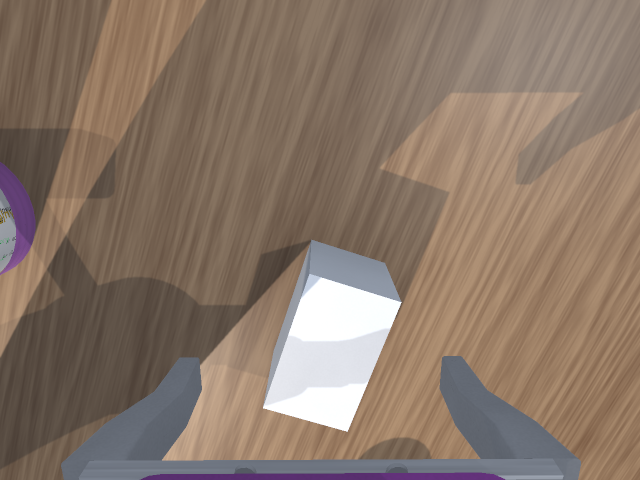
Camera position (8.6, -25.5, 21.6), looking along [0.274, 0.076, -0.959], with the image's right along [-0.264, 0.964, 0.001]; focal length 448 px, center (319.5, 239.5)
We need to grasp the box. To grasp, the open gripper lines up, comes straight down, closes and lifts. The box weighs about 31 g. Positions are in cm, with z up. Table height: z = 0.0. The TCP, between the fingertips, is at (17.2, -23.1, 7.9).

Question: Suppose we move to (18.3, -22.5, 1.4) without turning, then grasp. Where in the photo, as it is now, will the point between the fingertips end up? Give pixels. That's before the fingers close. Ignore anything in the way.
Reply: (326, 319)

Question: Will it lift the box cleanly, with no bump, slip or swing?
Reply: Yes.

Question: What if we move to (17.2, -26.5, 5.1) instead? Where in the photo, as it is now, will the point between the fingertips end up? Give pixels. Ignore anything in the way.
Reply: (237, 315)

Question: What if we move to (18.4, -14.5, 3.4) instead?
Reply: (490, 382)

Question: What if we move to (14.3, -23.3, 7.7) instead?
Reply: (337, 296)

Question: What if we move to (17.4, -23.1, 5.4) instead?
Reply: (319, 343)

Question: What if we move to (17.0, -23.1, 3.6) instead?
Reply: (321, 314)

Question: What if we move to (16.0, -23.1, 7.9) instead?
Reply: (330, 342)

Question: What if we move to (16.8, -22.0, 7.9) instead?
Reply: (354, 371)

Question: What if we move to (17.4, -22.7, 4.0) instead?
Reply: (327, 327)
